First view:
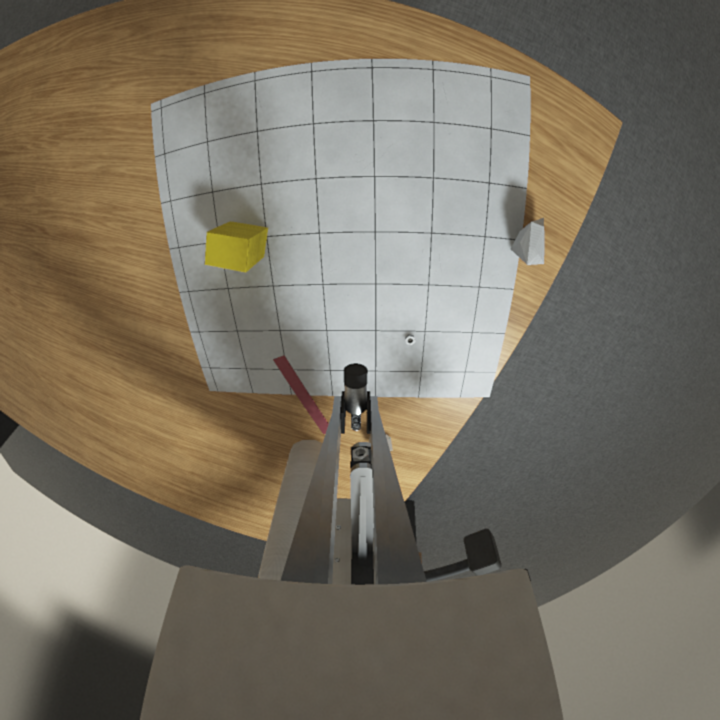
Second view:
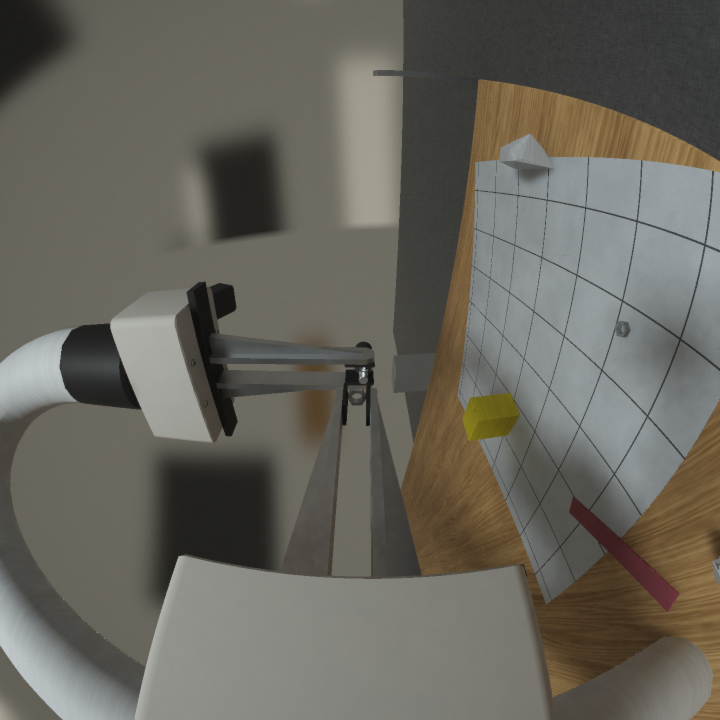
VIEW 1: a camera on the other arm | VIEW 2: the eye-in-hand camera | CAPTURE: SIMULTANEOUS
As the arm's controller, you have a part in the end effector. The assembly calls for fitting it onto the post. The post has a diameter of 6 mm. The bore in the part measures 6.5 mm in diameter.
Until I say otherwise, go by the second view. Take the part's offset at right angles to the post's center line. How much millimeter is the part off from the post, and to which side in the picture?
3.8 mm to the left
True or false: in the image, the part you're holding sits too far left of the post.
True
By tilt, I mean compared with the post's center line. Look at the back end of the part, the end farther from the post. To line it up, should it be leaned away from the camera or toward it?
Away
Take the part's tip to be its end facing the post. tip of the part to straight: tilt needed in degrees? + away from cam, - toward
-9°
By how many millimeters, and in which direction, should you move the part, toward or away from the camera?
2.4 mm away from the camera
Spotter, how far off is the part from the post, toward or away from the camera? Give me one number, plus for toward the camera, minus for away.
+2.4 mm
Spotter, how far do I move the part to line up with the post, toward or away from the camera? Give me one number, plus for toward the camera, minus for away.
-2.4 mm
